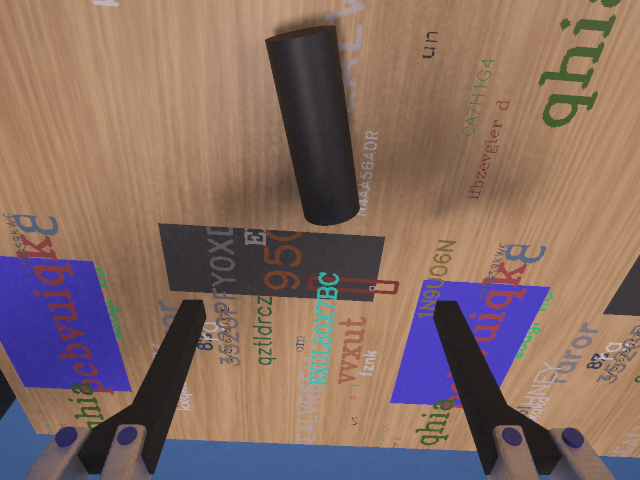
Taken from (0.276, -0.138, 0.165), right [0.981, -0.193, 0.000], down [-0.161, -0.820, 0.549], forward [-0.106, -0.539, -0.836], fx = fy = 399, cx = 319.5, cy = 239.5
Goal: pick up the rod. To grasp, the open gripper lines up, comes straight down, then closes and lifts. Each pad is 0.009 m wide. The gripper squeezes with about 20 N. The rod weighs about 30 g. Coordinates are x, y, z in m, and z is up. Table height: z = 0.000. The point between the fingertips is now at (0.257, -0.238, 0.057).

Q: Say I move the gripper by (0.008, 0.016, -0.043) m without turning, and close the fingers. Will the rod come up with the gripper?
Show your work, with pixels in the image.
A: Open fingertips: (233, 210) and (427, 211)
Their height above the table: 0.014 m
Way in: clear.
The fingers overlap it by 0.011 m from their tips.
Width at the pads: 0.024 m
Once gripped, the pads press on it about 10° from head-on.
Weight: about 30 g
Center of mass: (317, 132), 0.034 m horizontally from the middle of where it's gripped
The pads can hold that.
Answer: Yes

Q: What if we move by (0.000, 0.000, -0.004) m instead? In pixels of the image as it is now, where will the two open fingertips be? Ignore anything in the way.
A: (207, 301) and (431, 301)

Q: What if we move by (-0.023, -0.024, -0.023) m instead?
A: (186, 319) and (371, 319)
